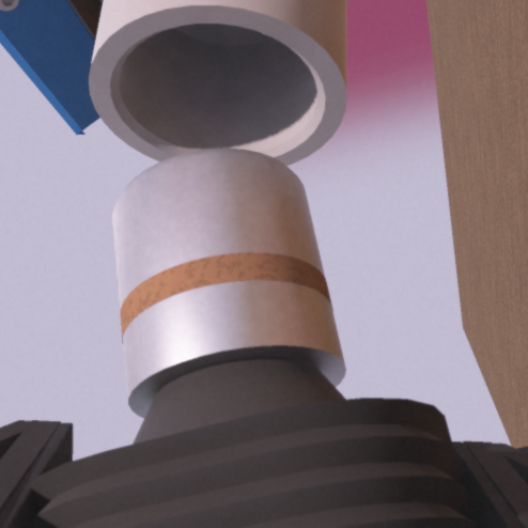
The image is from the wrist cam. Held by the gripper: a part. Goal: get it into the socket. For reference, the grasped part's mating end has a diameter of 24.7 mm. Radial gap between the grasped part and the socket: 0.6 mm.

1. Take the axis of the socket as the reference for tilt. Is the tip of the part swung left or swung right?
It's swung left.
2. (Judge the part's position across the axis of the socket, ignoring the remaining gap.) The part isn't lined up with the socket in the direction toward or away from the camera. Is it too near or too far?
Too far
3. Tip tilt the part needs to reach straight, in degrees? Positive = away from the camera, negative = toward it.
-2°
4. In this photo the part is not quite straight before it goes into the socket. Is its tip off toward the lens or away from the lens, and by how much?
Away from the lens, 2°
